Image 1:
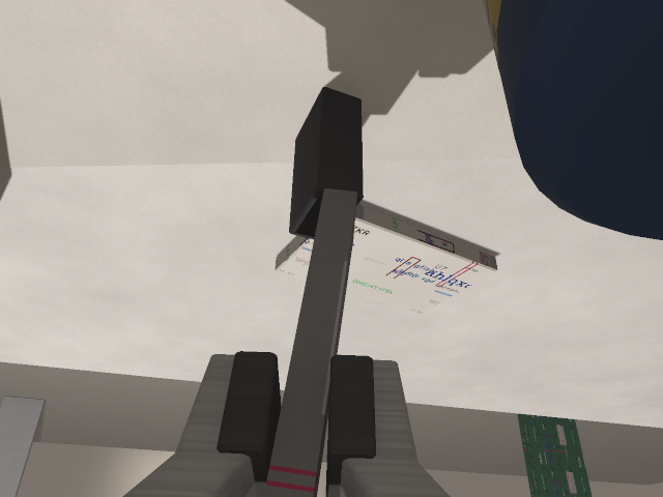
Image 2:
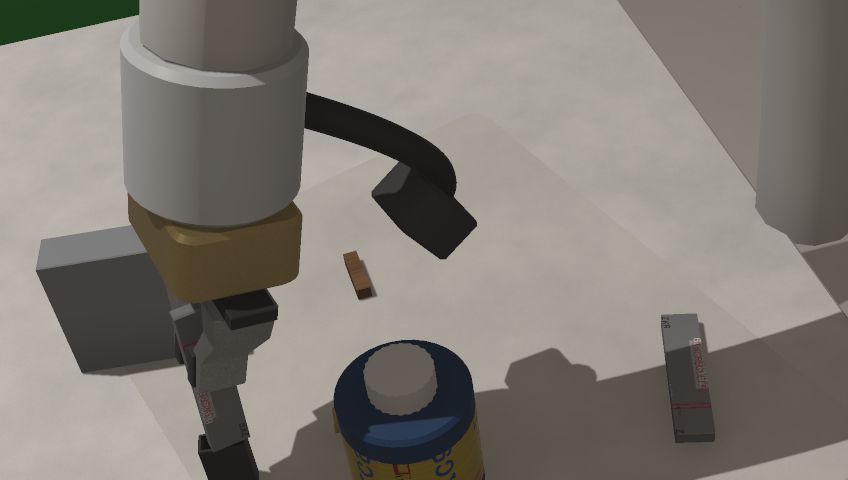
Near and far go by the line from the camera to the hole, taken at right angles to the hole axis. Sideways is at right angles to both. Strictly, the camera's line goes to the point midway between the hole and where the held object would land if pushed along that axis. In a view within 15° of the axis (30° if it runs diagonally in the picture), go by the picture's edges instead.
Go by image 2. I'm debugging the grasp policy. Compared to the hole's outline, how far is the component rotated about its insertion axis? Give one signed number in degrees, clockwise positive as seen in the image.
-22°
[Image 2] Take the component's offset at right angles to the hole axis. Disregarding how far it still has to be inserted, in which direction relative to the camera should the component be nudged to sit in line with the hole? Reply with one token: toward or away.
away
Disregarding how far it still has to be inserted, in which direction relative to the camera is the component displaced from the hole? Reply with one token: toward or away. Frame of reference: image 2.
toward
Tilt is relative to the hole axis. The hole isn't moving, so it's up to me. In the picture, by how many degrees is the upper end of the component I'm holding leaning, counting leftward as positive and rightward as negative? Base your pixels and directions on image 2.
-3°
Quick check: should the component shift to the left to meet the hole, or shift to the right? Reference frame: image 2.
It should shift to the left.
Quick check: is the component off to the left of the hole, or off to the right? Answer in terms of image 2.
It's off to the right.
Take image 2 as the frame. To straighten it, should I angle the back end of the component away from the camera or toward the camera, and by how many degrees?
Toward the camera, 7 degrees
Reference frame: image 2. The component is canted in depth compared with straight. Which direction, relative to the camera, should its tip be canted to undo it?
Away from the camera
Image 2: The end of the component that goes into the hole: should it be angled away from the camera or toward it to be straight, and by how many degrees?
Away from the camera, 7°
